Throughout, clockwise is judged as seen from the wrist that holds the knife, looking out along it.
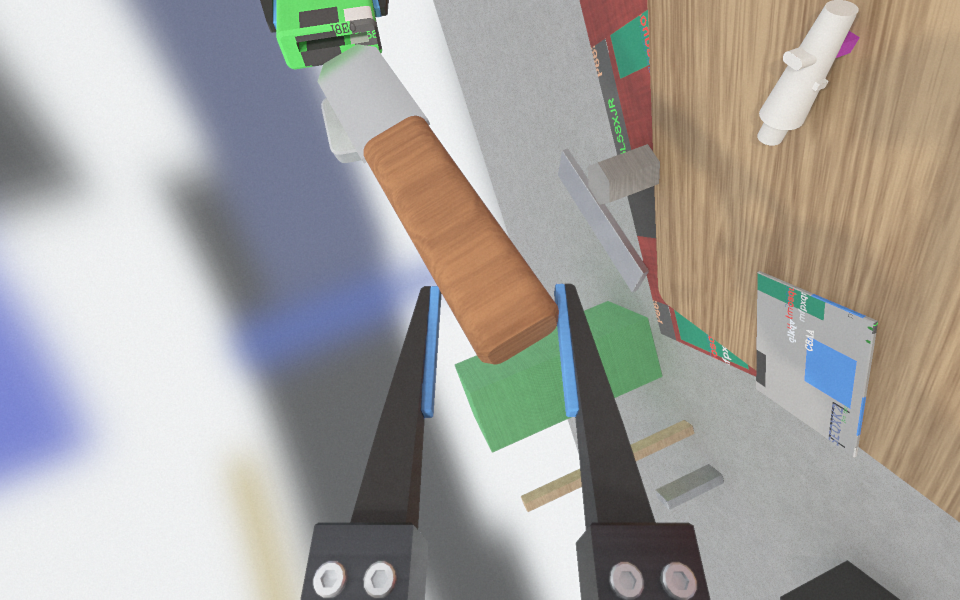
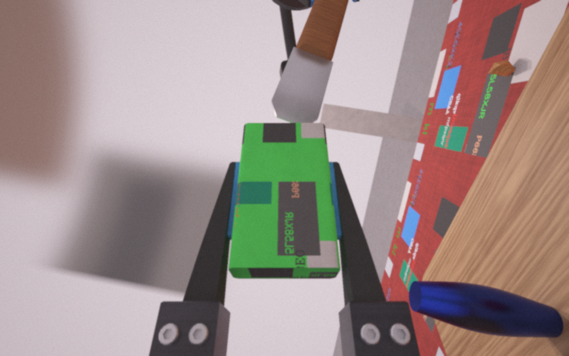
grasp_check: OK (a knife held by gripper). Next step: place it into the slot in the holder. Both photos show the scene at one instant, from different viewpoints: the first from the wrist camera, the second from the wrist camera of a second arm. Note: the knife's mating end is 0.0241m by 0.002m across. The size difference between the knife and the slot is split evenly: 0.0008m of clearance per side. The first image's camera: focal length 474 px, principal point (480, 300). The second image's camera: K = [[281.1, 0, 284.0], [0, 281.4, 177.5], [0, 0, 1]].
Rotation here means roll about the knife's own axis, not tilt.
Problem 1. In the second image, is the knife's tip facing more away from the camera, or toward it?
toward

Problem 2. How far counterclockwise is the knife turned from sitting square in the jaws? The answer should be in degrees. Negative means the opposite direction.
13

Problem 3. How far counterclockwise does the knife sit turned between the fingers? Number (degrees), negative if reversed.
13

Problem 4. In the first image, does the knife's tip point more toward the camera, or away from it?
away
